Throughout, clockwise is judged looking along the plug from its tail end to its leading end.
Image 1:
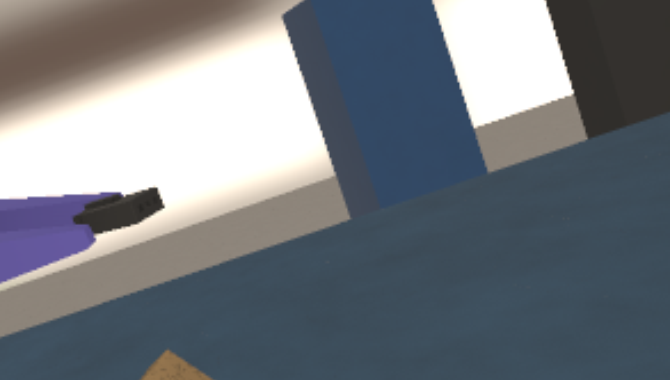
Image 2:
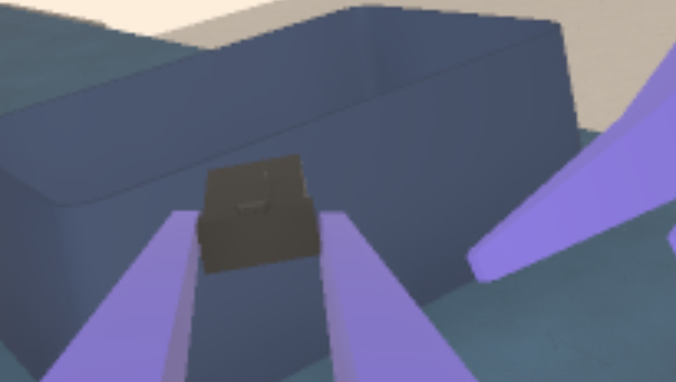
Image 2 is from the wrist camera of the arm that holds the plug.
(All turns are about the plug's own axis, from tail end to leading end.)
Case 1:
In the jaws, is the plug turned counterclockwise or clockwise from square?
Counterclockwise
